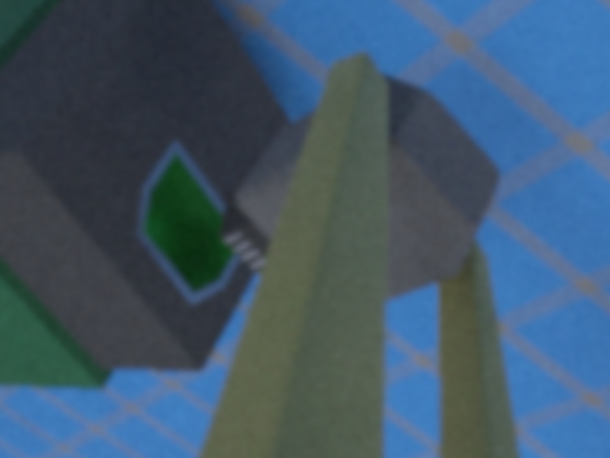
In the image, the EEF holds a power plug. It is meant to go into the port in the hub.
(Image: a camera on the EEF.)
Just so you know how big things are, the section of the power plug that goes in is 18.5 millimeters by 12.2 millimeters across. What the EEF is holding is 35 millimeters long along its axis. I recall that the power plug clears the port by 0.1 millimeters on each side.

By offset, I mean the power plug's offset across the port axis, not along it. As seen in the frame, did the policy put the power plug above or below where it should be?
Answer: Below

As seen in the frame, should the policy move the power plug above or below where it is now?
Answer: Above

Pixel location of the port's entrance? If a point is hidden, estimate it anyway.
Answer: [189, 229]

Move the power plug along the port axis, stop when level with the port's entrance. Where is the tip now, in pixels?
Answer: [193, 243]

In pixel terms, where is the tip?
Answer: [275, 239]

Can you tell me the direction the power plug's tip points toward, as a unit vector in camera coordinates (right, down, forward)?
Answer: [-0.66, 0.36, 0.65]

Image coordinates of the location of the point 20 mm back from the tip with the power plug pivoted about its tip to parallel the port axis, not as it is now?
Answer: [399, 233]

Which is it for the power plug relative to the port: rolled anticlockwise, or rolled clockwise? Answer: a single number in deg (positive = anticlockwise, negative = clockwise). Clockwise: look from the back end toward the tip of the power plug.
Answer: -5.3

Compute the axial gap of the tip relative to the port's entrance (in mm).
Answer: 14.7

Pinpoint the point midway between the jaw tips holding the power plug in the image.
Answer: [414, 160]

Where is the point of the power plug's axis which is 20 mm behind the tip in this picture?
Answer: [369, 194]

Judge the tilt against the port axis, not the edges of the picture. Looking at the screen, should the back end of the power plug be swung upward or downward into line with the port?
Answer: downward

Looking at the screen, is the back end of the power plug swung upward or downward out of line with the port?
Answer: upward

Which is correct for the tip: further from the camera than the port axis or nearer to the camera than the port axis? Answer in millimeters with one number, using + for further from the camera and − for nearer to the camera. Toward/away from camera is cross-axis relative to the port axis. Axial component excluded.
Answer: 0.7

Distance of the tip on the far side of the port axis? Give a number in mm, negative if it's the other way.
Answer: 0.7

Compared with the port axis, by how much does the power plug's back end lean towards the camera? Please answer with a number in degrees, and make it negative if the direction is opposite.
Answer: 13.3

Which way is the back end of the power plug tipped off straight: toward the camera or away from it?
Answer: The back end is tipped toward the camera.

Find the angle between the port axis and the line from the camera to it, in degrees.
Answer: 46.8

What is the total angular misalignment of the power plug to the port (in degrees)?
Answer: 19.4
